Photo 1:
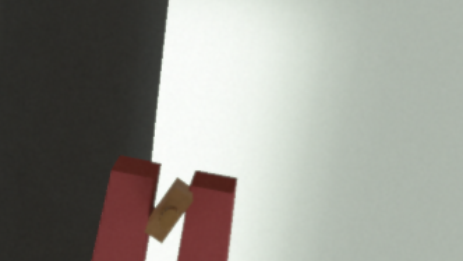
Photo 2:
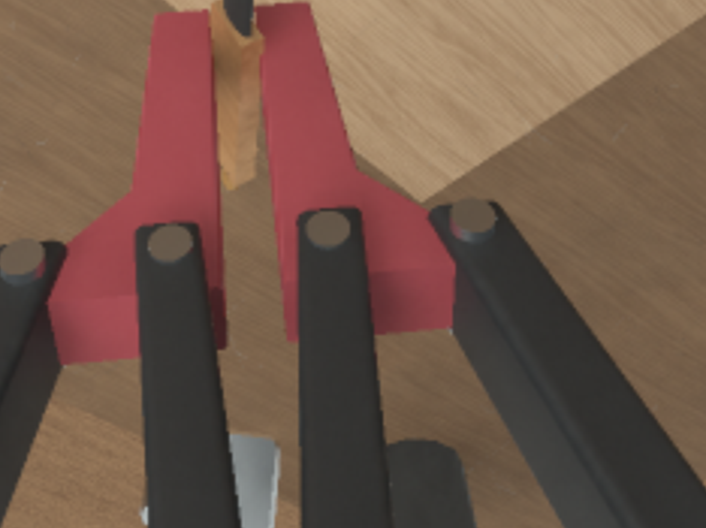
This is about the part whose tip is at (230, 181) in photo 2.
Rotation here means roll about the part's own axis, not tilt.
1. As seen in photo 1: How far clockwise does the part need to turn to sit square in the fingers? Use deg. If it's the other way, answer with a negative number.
-25

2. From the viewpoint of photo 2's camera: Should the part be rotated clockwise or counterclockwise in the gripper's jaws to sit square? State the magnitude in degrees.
clockwise, 25°

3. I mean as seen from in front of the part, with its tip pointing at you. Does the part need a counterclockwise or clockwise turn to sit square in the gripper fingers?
counterclockwise
